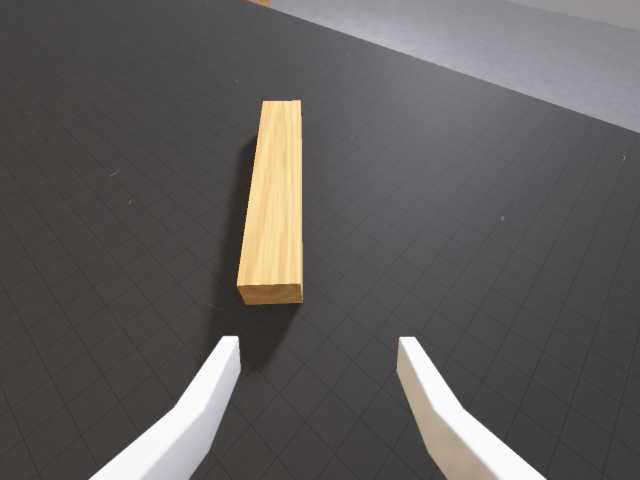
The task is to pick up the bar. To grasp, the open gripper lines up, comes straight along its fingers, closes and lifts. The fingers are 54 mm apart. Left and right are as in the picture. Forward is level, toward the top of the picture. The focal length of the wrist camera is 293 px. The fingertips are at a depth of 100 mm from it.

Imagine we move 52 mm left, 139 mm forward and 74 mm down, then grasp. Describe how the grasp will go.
A finger hits the bar on the way in.

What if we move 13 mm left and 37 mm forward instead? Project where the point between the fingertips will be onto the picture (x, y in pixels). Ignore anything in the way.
(288, 262)

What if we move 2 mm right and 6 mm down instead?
(325, 359)

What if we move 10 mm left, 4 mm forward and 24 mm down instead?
(295, 360)

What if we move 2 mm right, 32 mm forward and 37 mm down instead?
(322, 310)
